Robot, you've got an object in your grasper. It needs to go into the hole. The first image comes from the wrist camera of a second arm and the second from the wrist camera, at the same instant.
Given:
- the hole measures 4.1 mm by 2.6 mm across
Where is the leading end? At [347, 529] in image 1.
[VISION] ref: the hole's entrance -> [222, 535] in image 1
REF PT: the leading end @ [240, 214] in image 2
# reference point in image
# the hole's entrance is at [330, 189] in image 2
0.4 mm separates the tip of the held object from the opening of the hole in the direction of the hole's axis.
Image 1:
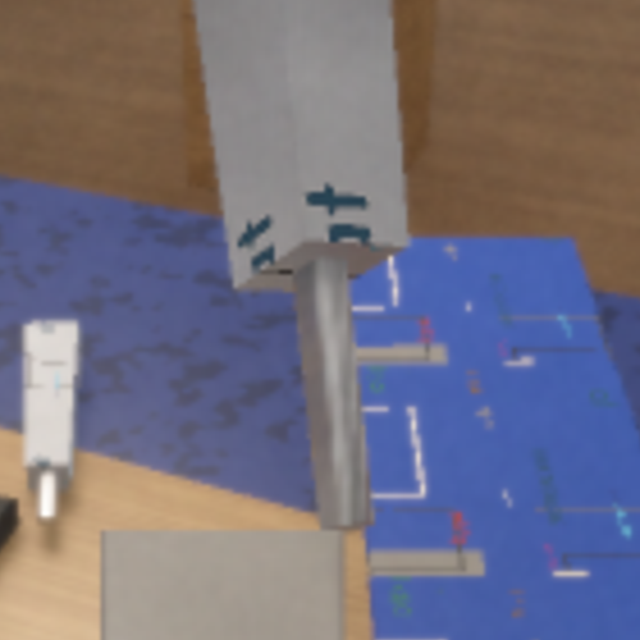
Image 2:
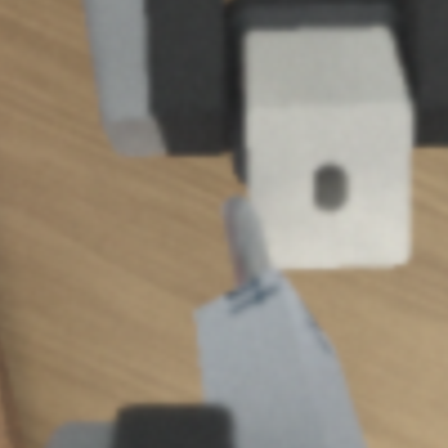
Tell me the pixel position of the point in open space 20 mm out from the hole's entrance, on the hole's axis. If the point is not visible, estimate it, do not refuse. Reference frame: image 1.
[222, 158]
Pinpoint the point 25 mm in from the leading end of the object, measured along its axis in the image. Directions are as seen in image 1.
[299, 86]
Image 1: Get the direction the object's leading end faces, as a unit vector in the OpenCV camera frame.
[0.10, 0.99, -0.05]
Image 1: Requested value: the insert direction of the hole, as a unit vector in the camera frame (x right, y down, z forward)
[0.00, 1.00, 0.05]
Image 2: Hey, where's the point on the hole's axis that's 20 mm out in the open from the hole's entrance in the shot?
[349, 326]
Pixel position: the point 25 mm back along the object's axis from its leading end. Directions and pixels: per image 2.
[287, 428]
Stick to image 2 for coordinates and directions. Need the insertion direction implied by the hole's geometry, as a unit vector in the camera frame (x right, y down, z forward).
[-0.07, -0.53, 0.85]
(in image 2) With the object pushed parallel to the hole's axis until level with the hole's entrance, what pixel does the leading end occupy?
[240, 211]
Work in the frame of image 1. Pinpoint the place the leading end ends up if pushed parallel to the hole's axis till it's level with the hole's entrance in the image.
[347, 536]
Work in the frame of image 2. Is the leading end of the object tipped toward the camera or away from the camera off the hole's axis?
toward
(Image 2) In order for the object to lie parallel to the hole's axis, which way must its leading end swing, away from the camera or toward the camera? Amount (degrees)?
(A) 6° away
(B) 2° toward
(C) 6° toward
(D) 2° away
A
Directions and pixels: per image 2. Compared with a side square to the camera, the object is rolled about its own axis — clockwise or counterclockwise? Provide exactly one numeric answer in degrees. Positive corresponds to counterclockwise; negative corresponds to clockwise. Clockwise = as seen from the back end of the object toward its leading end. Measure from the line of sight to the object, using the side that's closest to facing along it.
+19
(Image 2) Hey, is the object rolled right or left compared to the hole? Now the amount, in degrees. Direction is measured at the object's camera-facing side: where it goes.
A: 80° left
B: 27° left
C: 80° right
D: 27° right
B
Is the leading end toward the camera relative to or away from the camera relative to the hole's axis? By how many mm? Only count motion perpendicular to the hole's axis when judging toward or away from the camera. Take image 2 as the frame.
away, 1 mm
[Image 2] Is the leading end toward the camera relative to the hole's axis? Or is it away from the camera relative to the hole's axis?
away
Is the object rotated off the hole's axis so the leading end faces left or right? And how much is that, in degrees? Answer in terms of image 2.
left, 6°
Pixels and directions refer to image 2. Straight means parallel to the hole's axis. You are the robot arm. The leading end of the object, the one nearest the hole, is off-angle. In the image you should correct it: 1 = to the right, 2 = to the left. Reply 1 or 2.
1
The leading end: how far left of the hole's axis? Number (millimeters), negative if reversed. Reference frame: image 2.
+7
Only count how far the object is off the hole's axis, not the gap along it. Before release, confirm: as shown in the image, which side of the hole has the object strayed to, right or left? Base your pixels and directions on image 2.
Left
